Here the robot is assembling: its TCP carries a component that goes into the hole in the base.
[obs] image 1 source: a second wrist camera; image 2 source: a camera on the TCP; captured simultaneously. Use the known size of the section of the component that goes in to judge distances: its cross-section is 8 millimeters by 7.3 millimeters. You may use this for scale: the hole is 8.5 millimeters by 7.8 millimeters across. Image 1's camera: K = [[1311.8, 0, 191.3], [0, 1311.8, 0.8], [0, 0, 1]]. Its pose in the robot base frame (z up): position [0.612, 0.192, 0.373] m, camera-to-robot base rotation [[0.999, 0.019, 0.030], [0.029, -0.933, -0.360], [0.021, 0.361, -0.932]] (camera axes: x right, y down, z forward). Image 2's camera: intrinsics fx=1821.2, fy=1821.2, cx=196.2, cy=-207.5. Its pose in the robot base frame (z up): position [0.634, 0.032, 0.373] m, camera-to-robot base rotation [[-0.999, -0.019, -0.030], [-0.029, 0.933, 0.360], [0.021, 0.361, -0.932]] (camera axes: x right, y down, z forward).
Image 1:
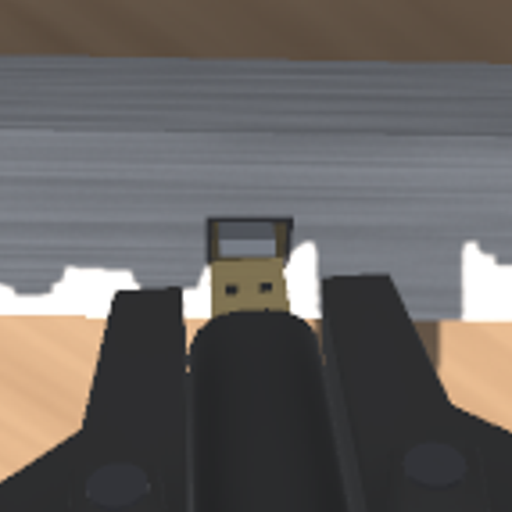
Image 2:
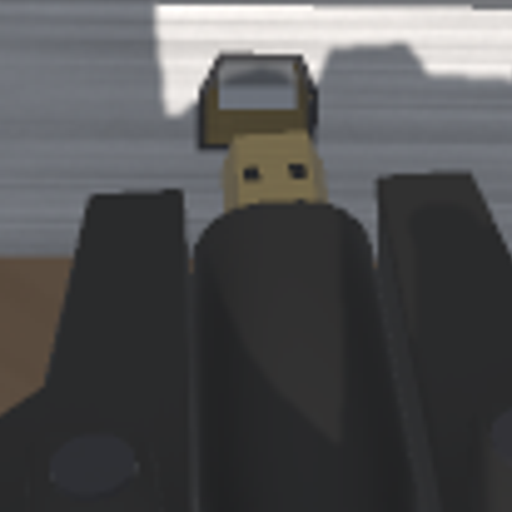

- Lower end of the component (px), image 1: [247, 287]
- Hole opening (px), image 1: [248, 251]
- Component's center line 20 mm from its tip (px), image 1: [259, 406]
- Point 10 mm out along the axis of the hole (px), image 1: [253, 301]
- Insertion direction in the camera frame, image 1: [-0.02, -0.36, 0.93]
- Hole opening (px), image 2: [257, 103]
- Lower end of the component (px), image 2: [272, 172]
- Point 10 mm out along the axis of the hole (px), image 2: [264, 169]
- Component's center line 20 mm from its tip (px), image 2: [290, 334]
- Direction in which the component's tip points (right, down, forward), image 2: [-0.02, -0.36, 0.93]
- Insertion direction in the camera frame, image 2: [-0.02, -0.36, 0.93]
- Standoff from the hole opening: 8.9 mm
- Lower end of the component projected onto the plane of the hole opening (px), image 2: [266, 113]
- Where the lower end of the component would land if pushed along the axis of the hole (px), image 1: [242, 244]
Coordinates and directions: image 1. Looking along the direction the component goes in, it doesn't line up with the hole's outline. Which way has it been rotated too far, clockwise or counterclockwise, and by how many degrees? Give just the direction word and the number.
counterclockwise 5
